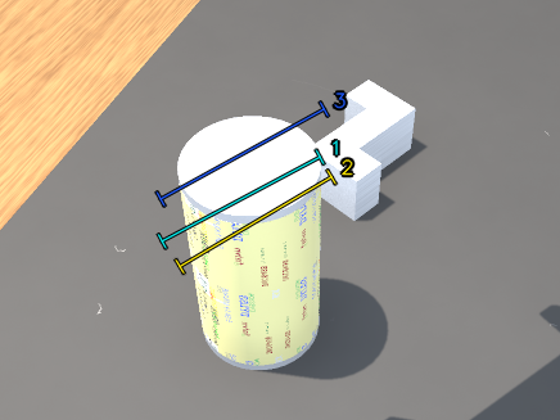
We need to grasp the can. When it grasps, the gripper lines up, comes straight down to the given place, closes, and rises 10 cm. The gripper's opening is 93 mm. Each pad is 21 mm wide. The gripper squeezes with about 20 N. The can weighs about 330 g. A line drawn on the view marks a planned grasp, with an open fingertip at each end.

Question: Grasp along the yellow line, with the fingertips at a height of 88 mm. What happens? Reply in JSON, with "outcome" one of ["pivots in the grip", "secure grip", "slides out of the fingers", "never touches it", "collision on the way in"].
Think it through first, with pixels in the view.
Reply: Open fingertips: (179, 266) and (331, 177)
Way in: clear.
The fingers overlap it by 34 mm from their tips.
Width at the pads: 65 mm
Once gripped, the pads press on it head-on.
Weight: about 330 g
Center of mass: (255, 250), 4 mm horizontally from the middle of where it's gripped
The pads can hold that.
Answer: {"outcome": "secure grip"}
